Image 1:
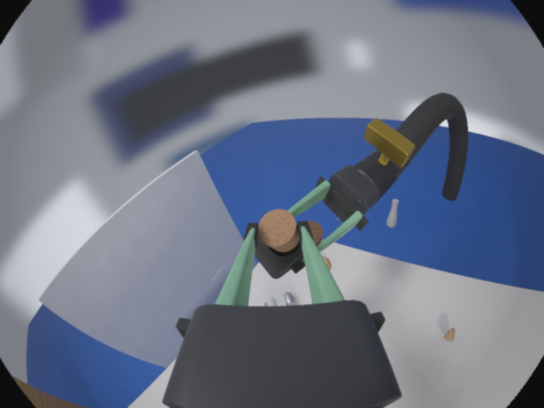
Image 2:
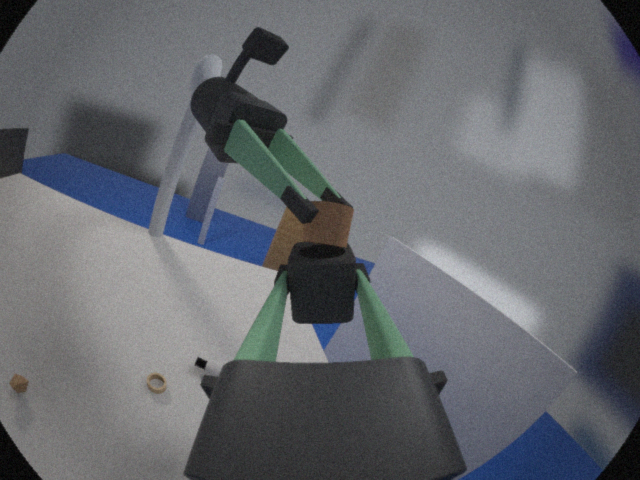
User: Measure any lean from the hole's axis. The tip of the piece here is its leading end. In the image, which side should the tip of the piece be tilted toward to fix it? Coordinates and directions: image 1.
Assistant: Left
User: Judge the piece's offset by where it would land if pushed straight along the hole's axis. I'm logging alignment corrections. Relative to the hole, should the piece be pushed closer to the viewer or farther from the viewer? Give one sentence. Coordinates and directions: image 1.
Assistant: It should be pushed closer to the viewer.
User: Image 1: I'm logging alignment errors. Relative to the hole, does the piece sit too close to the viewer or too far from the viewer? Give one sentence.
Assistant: It sits too far from the viewer.
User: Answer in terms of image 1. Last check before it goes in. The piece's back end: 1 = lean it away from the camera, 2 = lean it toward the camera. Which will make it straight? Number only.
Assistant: 1
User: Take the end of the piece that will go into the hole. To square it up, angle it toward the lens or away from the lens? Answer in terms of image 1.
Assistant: Toward the lens
